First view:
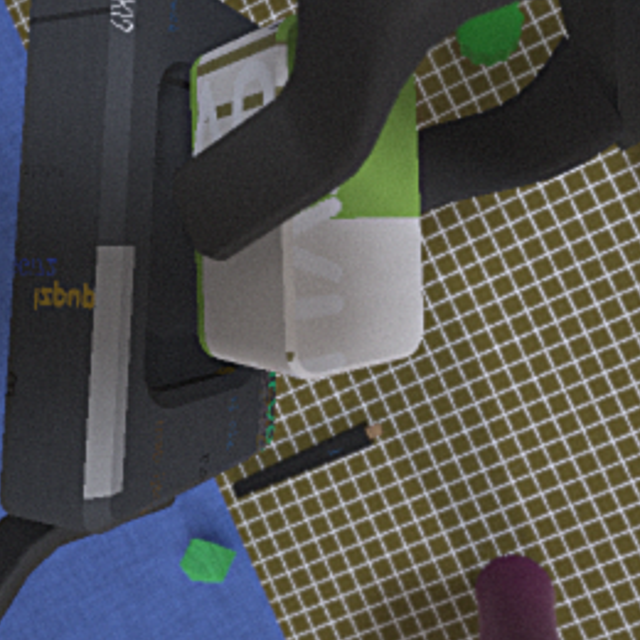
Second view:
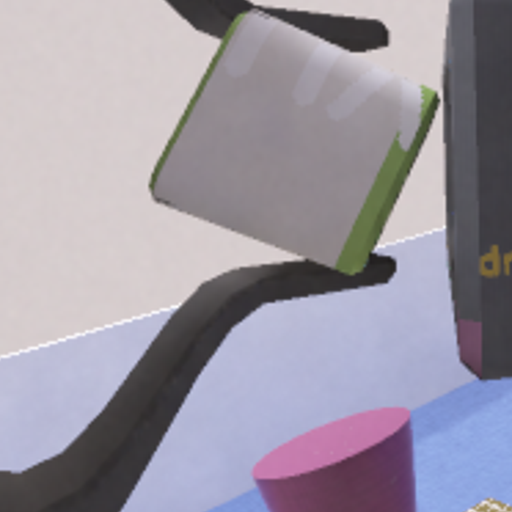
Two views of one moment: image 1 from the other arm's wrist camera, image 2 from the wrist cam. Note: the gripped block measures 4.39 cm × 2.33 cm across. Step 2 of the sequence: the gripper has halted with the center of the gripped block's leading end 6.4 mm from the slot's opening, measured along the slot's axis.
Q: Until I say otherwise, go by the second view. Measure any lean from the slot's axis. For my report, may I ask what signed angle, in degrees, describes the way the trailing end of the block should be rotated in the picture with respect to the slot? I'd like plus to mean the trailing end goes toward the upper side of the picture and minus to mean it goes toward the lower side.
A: -25°
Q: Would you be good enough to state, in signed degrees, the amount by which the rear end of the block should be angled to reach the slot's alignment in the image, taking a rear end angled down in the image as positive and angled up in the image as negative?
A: +25°
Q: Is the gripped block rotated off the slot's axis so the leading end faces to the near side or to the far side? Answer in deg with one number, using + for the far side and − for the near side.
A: 1
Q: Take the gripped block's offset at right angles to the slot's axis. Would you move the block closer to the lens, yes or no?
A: No
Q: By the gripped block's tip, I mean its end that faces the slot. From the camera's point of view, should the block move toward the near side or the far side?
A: Toward the far side.
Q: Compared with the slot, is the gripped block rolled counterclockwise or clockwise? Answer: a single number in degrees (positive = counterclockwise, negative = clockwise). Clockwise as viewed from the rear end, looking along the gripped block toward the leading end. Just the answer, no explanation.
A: 5
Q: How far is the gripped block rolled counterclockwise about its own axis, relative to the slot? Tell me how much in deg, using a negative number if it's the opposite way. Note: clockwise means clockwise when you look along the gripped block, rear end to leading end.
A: 5
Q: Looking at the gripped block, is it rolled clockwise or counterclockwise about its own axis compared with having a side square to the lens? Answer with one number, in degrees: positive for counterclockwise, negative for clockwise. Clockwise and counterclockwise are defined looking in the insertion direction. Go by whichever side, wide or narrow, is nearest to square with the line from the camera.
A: 1
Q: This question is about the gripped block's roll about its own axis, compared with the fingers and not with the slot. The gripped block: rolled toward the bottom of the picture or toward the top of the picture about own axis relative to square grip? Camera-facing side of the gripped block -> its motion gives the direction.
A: Up
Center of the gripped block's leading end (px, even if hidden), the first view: (262, 205)
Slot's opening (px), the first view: (216, 235)
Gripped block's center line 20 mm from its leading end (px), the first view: (346, 198)
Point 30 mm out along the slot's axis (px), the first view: (400, 237)
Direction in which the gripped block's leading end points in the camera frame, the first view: [-0.70, 0.03, 0.71]
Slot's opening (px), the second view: (448, 166)
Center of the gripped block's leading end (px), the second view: (402, 186)
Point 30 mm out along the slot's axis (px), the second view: (226, 173)
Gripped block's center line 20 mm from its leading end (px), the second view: (260, 127)
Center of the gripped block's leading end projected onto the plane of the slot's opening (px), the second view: (449, 185)
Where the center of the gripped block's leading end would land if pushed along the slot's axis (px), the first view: (227, 206)
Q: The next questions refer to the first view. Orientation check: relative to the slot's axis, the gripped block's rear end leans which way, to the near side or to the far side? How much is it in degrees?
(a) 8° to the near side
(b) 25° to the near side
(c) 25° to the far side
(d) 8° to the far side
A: b
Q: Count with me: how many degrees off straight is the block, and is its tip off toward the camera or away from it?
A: 25 degrees, away from the camera.
